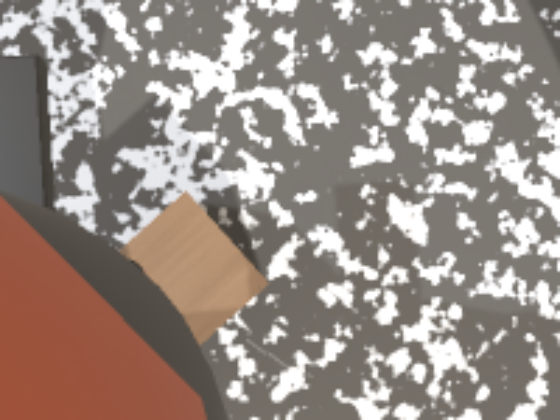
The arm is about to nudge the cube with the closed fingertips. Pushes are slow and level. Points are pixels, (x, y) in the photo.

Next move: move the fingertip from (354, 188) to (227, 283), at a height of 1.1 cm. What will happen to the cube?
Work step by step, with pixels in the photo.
In the photo, it goes mostly left.
The center of mass is at (185, 277).
The push's line passes below the center of mass.
Pushing left, below the center of mass, turns it clockwise.
Answer: It slides, and turns clockwise by about 40° (seen from above).
